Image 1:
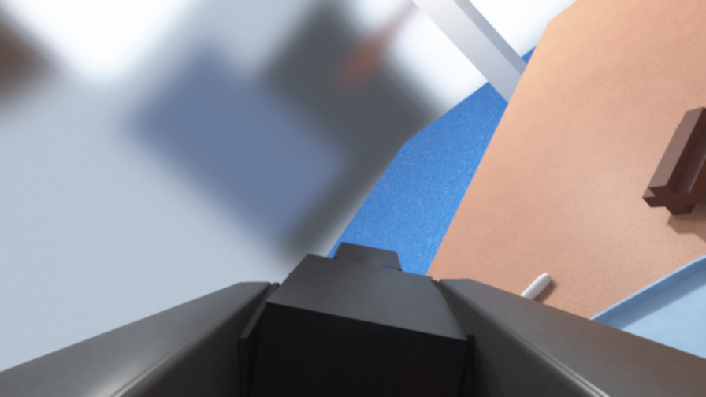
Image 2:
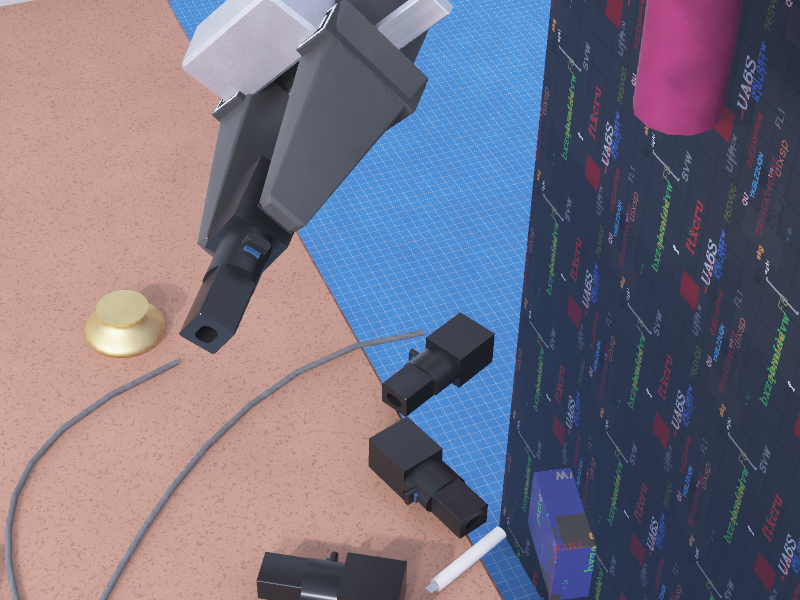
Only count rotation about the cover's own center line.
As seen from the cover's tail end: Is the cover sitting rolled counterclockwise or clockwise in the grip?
clockwise
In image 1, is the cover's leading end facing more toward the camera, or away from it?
away
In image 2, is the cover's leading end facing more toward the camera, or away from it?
toward
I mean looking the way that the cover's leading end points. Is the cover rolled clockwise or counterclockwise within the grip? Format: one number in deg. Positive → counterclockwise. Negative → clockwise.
-11
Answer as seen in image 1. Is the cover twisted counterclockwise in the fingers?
no
